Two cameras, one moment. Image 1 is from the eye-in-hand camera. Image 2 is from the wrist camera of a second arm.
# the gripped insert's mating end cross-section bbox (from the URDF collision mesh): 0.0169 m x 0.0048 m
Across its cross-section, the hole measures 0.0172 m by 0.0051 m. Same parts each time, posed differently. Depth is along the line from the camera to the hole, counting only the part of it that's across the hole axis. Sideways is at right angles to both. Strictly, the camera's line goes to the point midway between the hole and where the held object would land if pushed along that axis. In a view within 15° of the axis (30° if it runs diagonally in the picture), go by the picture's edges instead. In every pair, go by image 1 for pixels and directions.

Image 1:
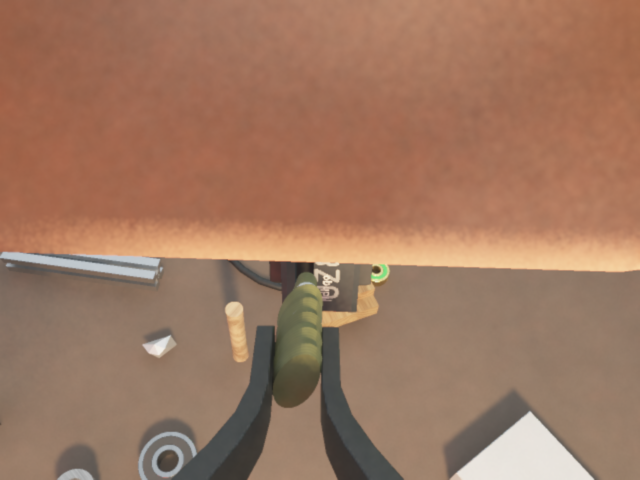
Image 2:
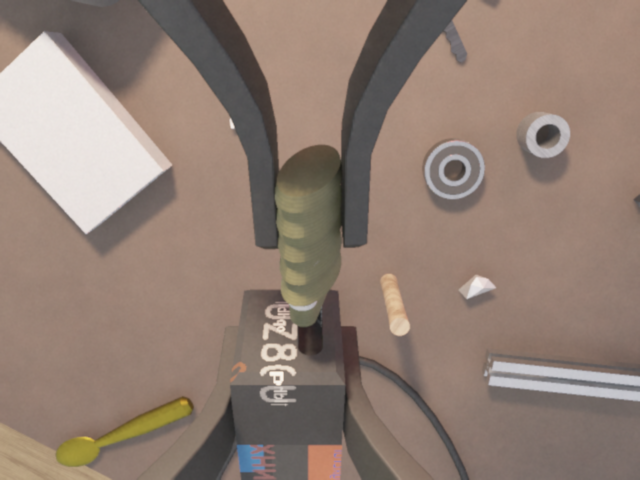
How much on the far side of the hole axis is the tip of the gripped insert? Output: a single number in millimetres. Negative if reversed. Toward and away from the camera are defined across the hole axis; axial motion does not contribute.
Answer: -4.9
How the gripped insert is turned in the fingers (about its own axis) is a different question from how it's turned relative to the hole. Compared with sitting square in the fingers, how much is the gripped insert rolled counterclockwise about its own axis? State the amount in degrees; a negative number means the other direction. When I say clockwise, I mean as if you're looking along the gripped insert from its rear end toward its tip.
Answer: -16.7

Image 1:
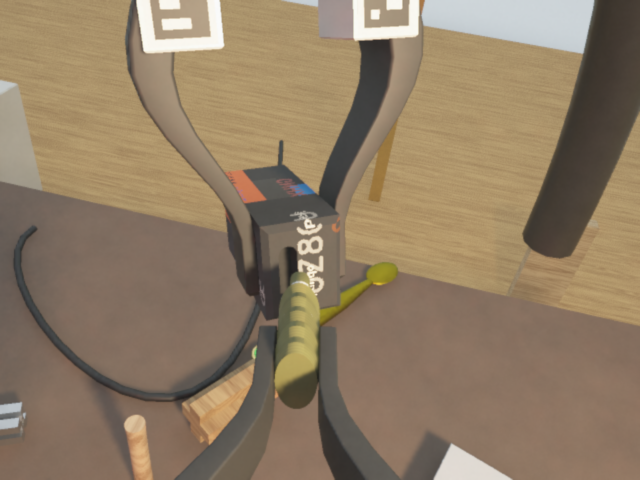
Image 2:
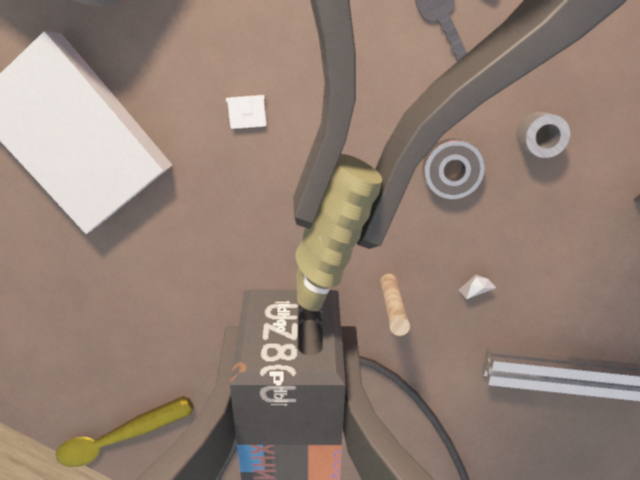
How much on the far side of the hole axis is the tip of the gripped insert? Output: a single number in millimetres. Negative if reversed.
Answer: 2.0
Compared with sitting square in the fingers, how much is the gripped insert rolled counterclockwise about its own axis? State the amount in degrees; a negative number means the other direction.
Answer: 0.0

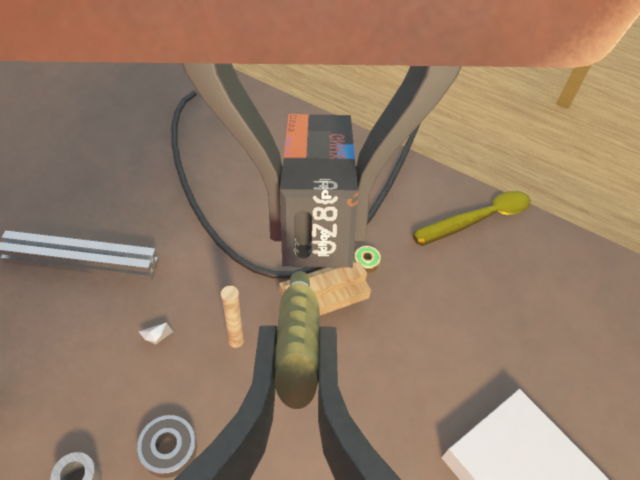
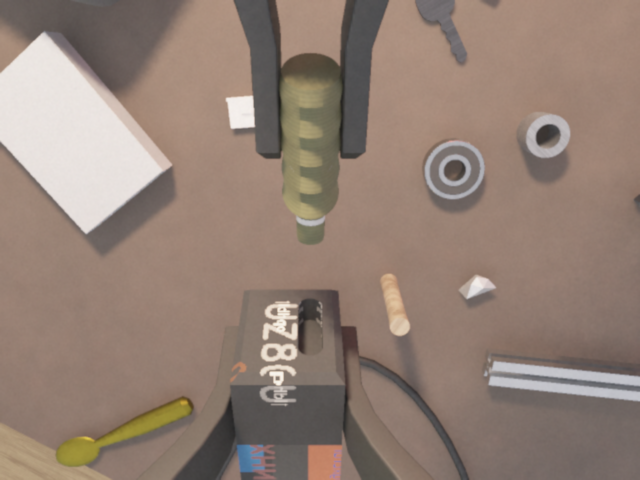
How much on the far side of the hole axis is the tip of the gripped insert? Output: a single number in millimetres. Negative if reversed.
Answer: 0.0
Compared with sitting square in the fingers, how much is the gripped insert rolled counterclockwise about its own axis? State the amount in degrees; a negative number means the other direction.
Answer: 0.0

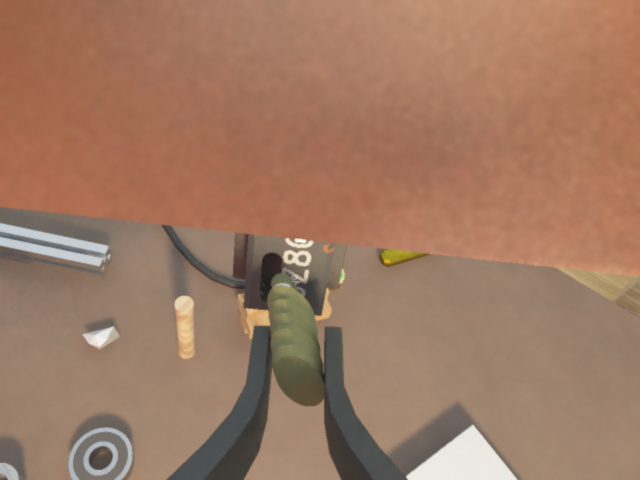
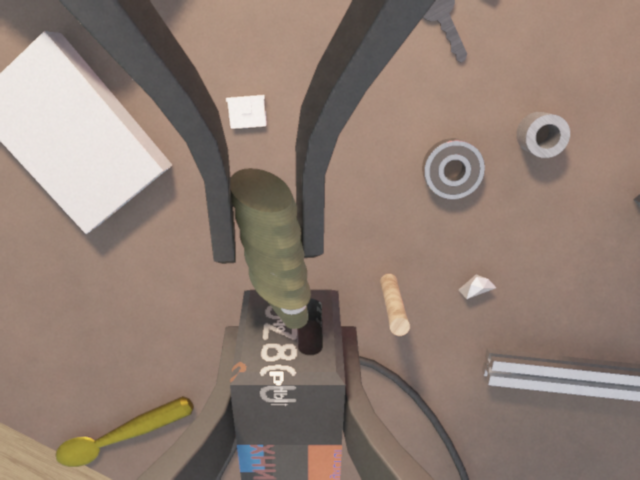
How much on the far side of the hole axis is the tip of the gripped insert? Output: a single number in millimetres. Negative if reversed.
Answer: 0.7
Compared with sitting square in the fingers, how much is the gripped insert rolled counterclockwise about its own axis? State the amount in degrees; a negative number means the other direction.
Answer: 21.1

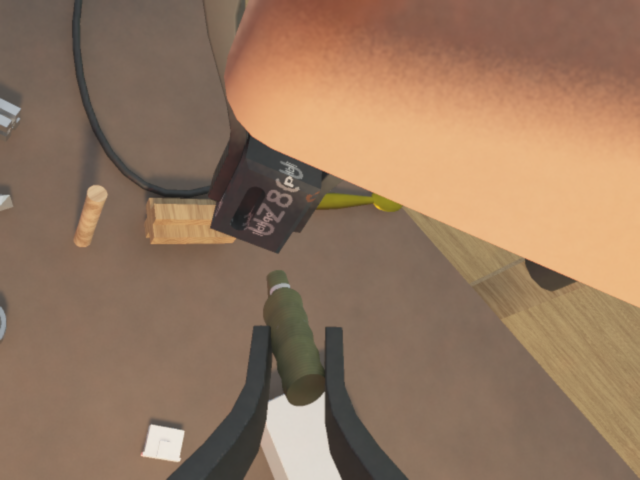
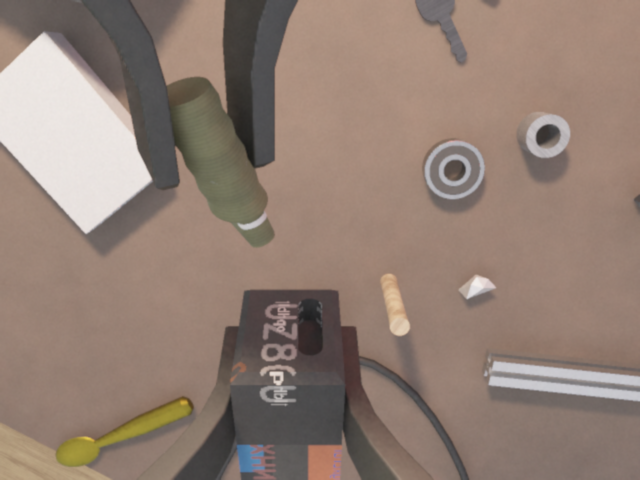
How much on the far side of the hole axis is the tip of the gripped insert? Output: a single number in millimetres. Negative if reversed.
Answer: 2.8
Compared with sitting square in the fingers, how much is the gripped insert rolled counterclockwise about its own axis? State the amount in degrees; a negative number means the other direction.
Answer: -1.5
